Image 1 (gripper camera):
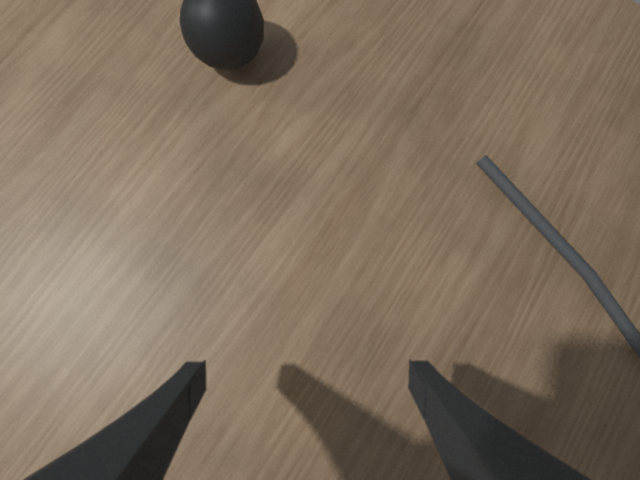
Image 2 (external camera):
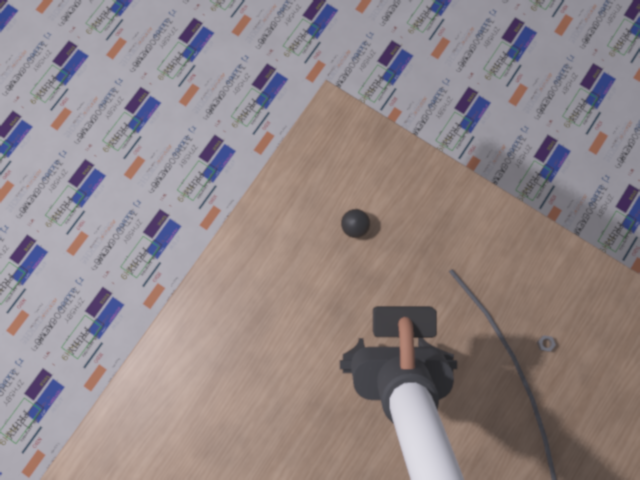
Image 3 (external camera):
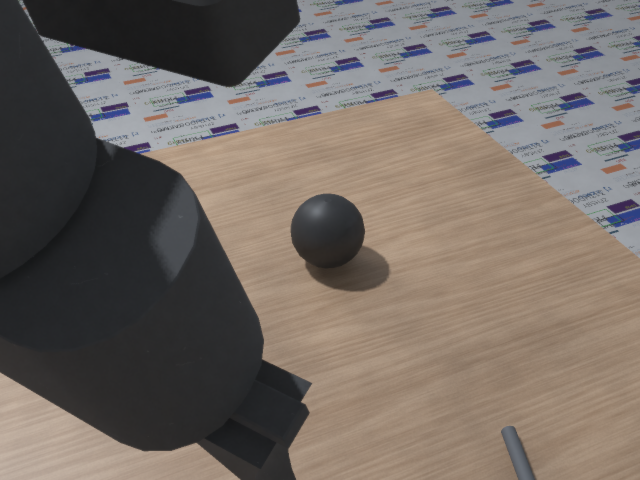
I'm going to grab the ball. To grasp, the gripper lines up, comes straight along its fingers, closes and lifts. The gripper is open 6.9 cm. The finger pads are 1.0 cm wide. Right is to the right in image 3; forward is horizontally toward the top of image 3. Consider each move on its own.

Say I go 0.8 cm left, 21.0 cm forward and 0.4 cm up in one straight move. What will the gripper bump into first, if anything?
Nothing

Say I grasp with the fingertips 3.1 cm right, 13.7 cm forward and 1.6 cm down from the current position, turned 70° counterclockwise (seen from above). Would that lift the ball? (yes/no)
no

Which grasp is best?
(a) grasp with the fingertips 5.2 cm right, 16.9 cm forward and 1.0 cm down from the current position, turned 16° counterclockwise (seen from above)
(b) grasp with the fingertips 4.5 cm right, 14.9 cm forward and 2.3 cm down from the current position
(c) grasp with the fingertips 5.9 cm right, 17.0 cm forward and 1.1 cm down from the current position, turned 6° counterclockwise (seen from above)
(b)

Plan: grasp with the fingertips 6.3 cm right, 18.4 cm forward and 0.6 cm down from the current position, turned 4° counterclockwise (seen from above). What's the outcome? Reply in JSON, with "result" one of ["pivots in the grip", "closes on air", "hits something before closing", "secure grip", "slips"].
{"result": "closes on air"}

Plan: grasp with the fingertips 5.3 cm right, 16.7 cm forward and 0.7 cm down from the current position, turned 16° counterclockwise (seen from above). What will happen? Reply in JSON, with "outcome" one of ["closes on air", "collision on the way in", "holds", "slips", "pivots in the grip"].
{"outcome": "slips"}

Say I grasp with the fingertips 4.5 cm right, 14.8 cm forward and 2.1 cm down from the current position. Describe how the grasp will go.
It's held firmly, and lifts cleanly.

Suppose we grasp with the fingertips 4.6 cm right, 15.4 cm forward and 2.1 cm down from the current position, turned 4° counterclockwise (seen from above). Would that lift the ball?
Yes.
